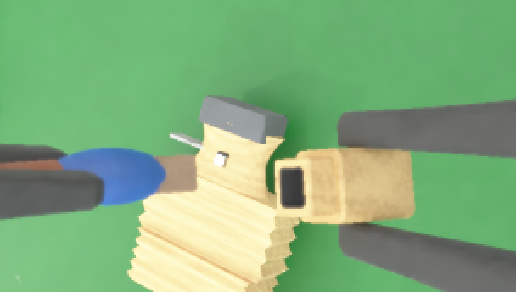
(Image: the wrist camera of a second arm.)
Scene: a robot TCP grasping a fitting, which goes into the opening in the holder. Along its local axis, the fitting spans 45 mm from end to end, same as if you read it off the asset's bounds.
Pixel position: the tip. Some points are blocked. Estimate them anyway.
[186, 174]
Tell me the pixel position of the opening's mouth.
[291, 187]
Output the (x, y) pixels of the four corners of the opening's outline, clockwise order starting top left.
[279, 169], [302, 168], [304, 207], [281, 206]
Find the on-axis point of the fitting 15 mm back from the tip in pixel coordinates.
[111, 176]
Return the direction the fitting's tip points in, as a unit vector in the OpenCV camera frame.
[0.79, 0.05, 0.62]
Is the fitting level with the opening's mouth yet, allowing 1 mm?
no
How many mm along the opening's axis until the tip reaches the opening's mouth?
20.2 mm
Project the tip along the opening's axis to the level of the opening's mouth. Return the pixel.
[282, 170]
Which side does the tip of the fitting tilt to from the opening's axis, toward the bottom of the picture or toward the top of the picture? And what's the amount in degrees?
0 degrees
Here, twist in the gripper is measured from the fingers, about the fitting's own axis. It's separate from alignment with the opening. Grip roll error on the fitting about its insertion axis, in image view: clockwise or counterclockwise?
counterclockwise
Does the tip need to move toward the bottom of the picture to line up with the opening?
yes
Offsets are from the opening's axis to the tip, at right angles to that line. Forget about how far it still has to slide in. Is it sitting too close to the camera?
No
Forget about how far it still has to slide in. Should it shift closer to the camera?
Yes
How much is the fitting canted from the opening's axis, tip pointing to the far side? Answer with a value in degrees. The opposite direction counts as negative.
+8
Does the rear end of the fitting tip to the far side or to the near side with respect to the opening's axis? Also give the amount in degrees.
near side, 8 degrees
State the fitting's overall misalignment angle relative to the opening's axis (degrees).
8 degrees
